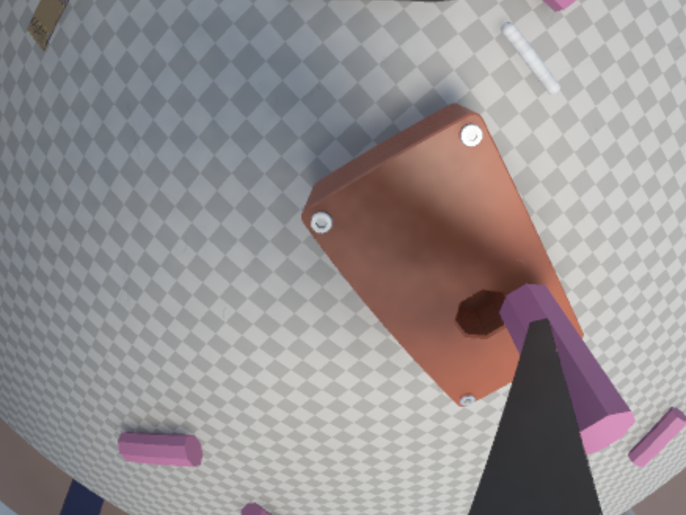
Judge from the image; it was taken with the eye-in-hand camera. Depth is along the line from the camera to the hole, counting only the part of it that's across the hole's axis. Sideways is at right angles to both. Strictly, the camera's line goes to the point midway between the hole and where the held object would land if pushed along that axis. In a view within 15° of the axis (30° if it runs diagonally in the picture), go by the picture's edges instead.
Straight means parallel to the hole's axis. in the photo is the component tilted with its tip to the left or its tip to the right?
right
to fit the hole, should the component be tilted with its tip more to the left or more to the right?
left
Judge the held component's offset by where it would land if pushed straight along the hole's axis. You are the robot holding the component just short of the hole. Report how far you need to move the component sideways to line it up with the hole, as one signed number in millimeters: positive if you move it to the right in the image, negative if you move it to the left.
-14 mm
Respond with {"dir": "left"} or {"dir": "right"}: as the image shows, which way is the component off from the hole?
{"dir": "right"}
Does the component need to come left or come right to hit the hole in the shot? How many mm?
Left, 14 mm
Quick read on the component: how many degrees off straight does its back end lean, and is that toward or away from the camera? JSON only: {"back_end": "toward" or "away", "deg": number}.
{"back_end": "away", "deg": 4}
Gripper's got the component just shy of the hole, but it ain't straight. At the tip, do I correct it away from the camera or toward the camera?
Away
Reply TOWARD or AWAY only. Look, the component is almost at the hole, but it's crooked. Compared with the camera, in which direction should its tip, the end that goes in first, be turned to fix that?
AWAY
